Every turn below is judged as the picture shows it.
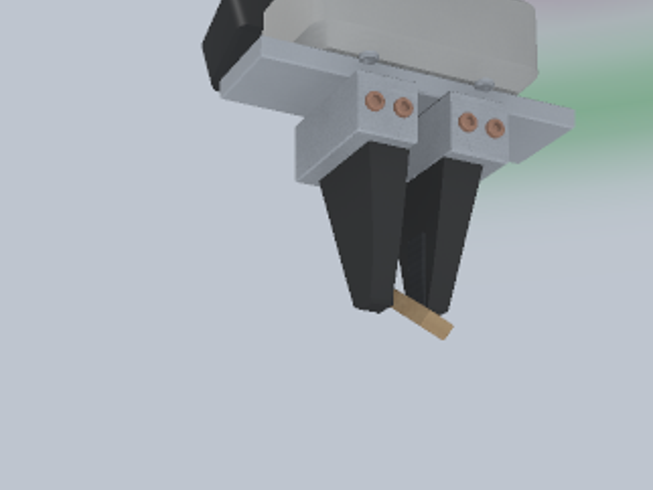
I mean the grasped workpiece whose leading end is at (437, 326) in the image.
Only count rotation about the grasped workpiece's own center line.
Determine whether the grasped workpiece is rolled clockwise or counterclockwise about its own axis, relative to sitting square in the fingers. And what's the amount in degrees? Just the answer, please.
Clockwise, 19°
